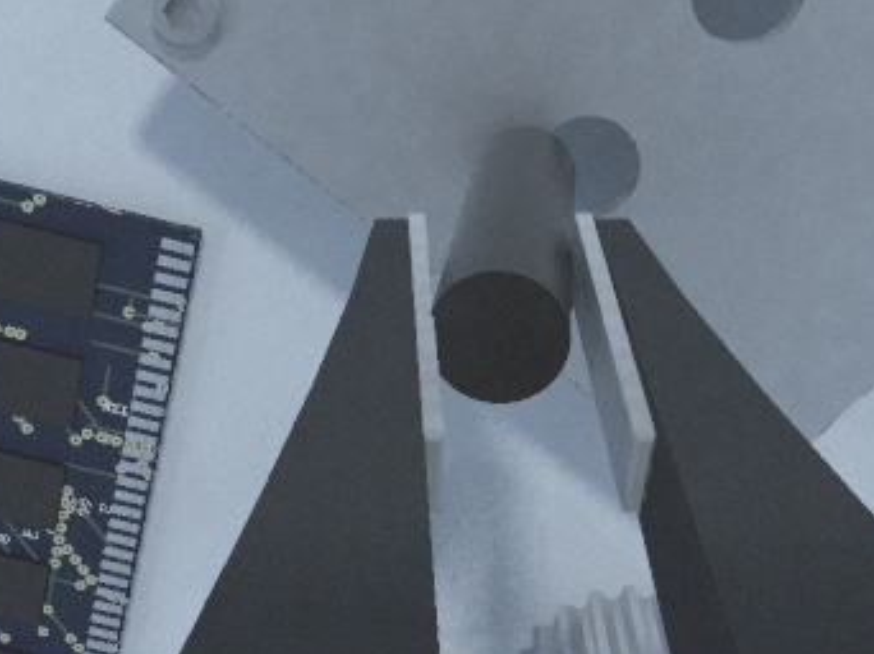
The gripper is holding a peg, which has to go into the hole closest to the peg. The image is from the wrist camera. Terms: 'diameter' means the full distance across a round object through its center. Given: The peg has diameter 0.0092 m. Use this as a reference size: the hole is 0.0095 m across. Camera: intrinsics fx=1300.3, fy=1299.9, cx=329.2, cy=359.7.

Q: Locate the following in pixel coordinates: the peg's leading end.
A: [523, 176]

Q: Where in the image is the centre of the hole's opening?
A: [586, 168]

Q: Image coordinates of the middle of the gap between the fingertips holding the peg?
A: [496, 247]

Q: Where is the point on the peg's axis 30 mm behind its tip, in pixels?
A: [504, 296]

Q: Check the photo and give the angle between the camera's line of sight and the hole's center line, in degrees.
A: 16°

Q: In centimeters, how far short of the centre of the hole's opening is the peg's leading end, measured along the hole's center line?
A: 0.1 cm

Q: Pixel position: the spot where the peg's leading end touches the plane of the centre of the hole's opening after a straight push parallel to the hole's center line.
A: [522, 171]

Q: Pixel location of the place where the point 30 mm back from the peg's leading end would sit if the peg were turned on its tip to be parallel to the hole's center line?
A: [548, 295]

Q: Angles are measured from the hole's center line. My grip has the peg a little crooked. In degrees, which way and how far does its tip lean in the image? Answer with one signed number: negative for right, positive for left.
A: -5°

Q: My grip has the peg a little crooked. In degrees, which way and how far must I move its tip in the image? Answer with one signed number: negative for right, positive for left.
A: 5°
